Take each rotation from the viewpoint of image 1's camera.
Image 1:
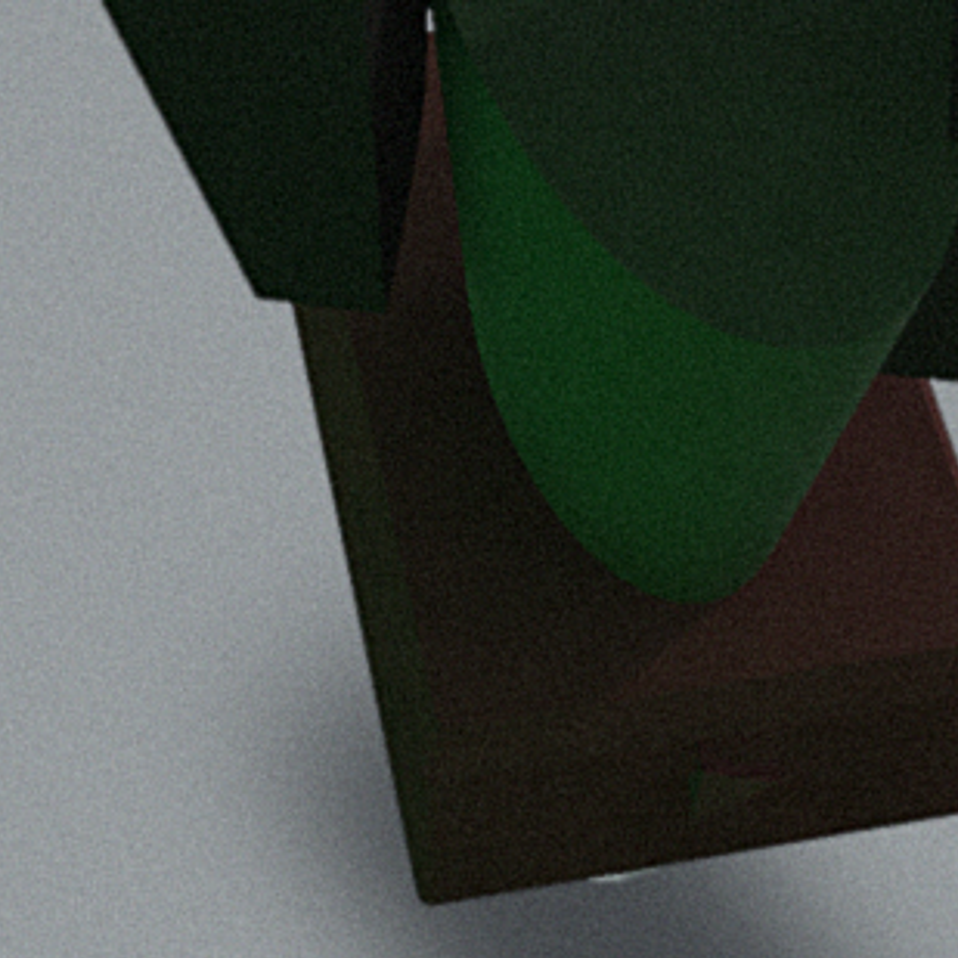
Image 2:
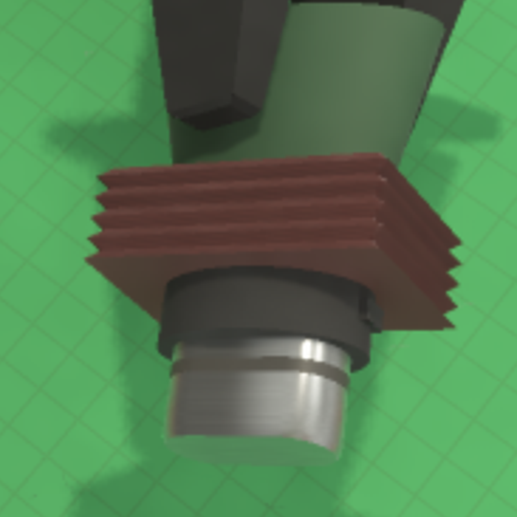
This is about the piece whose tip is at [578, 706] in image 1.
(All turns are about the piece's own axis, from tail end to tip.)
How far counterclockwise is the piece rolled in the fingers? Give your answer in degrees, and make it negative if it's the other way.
19
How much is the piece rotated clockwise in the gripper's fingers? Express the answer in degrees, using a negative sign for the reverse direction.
-19
